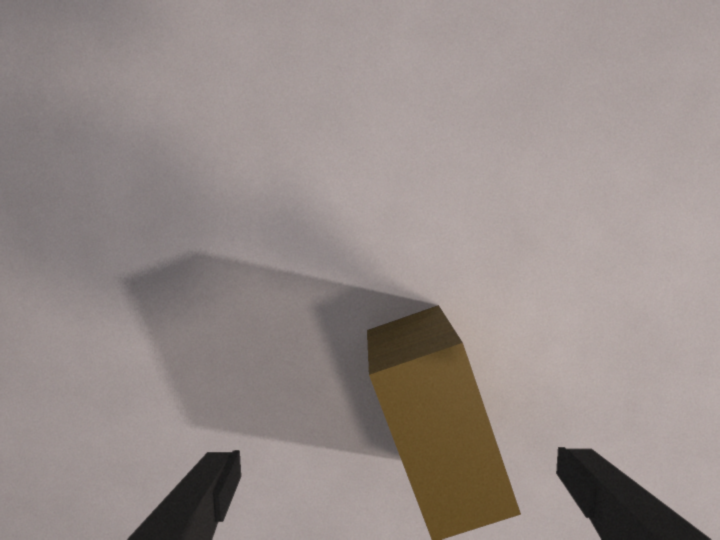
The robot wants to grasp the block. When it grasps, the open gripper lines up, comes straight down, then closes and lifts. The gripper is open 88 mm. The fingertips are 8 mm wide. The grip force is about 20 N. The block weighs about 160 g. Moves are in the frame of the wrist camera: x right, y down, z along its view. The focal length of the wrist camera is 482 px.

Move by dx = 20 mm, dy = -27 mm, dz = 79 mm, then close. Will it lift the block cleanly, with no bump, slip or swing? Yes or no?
No

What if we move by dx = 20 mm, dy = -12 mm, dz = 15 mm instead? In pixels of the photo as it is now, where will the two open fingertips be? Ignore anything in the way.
(316, 405) and (599, 402)
